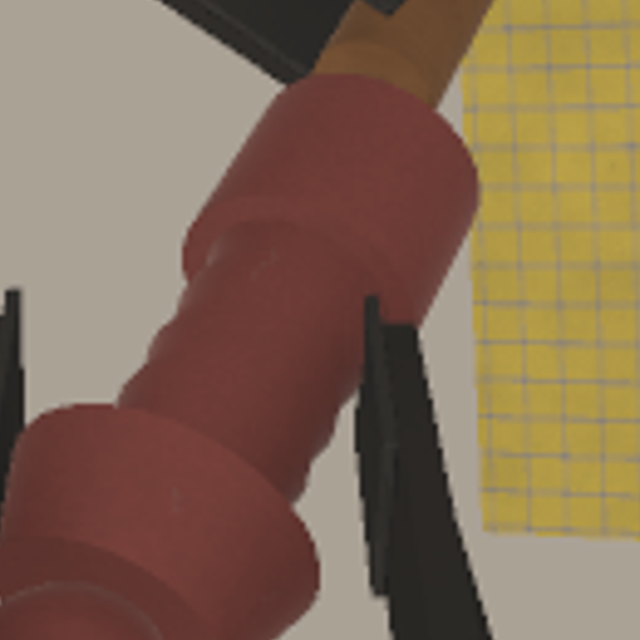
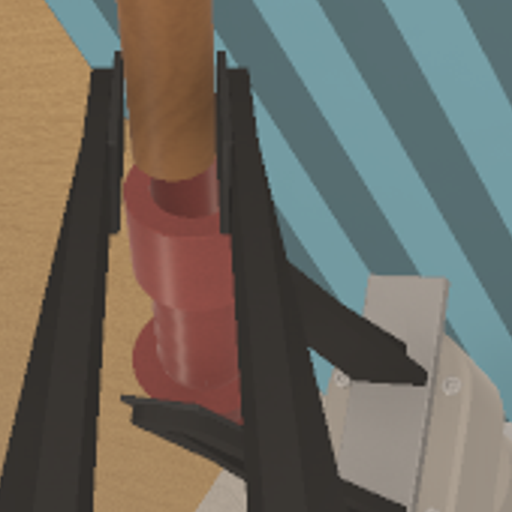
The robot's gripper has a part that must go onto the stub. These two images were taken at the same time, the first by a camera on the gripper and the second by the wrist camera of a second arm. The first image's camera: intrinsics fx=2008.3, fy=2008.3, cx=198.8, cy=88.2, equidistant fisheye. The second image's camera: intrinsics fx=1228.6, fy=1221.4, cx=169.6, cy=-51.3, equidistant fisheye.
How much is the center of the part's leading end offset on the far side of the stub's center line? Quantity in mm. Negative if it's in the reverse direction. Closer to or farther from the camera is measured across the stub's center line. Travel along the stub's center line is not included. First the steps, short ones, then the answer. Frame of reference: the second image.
The second image: leading end at x=193, y=185, stub at x=175, y=158
The first image: leading end at x=369, y=166, stub at x=366, y=104
Let g be the gap along the axis, d the offset away from the second image's camera, and s the offset to the right in the second image
s ≈ 2.5 mm
In the second image it looks 4.5 mm out along the axis: 0.7 g - 0.71 d + 0.01 s = 4.5
In the first image it looks 3.0 mm across the axis (right is positive): 1.0 d - 0.04 s = 3.0
Solving: g = 9.5 mm, d = 3.1 mm
So: 3.1
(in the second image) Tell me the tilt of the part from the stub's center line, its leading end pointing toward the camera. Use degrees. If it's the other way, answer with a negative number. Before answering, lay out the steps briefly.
Leading end at x=193, y=185
50 mm back along its center line: x=206, y=371
If it were straight, that would be at x=203, y=370
The difference has a component of 1.7 px toward the camera
At about 4.44 px/mm, that's 1.7 / 4.44 = 0.4 mm
Its back end leans asin(0.4 / 50) = 0° that way
So: 0
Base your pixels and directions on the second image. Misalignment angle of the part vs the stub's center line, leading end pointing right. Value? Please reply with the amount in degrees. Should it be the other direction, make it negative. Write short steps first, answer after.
Leading end at x=193, y=185
50 mm back along its center line: x=206, y=371
If it were straight, that would be at x=203, y=370
The difference has a component of 2.4 px right
At about 5.52 px/mm, that's 2.4 / 5.52 = 0.4 mm
Its back end leans asin(0.4 / 50) = 0° that way
So: 0
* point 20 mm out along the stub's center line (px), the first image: x=288, y=241
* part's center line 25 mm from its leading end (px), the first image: x=263, y=352
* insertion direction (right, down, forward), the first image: [0.40, -0.60, 0.69]
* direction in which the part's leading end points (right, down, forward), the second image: [-0.06, -0.81, -0.58]
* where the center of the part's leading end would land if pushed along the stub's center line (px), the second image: x=191, y=141
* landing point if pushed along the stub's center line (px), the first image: x=403, y=103
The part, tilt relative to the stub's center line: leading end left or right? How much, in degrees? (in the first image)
0°
